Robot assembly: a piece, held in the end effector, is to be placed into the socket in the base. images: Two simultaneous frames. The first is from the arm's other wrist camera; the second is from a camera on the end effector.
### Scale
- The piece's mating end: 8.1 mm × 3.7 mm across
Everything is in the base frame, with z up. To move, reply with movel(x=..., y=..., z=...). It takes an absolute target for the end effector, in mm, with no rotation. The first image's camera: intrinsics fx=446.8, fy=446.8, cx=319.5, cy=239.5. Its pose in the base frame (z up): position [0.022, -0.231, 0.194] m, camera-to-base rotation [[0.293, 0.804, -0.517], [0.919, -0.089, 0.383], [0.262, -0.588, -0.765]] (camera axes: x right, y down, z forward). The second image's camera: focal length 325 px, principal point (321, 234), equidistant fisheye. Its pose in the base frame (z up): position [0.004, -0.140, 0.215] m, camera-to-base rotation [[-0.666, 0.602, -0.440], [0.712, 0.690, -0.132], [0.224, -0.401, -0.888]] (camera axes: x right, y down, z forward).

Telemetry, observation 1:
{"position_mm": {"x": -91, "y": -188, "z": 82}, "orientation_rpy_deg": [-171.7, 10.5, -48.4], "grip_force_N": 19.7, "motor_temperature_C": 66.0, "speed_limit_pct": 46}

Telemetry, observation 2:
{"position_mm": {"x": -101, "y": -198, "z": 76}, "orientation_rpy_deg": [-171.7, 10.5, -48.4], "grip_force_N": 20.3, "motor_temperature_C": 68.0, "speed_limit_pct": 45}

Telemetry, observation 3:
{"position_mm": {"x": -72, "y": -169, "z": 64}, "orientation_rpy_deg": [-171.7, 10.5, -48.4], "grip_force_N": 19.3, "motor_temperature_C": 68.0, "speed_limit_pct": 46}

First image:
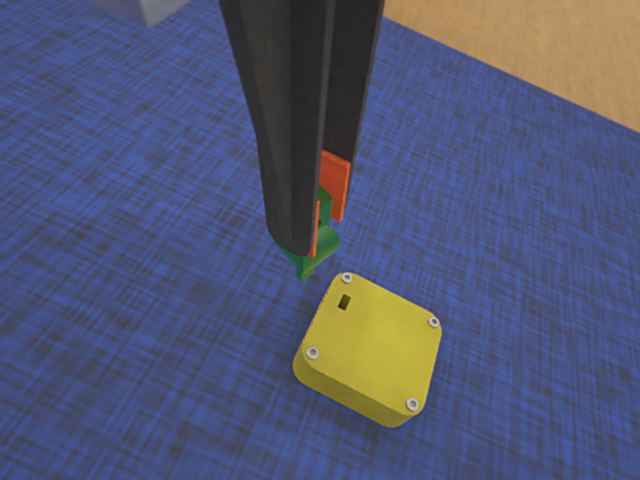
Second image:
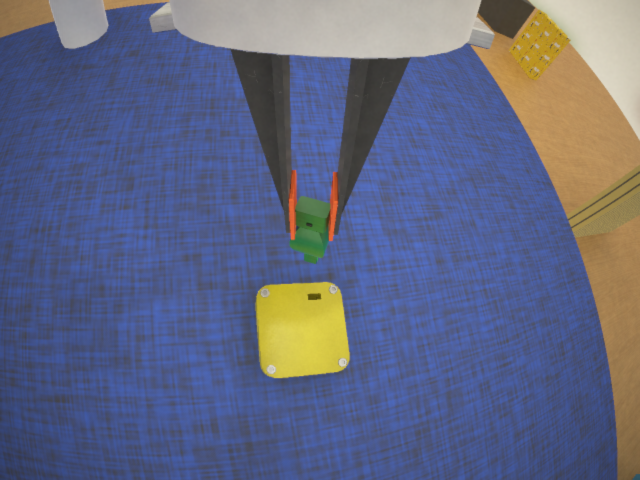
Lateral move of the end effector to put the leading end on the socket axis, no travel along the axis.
movel(x=-59, y=-151, z=64)
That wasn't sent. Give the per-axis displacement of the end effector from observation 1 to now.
{"x": 19, "y": 19, "z": -18}
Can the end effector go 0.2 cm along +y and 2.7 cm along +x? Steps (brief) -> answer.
Now at {"x": -72, "y": -169, "z": 64}
Move by {"x": 27, "y": 2, "z": 0}
x: -72 + 27 = -45
y: -169 + 2 = -167
z: 64 + 0 = 64
Final answer: movel(x=-45, y=-167, z=64)
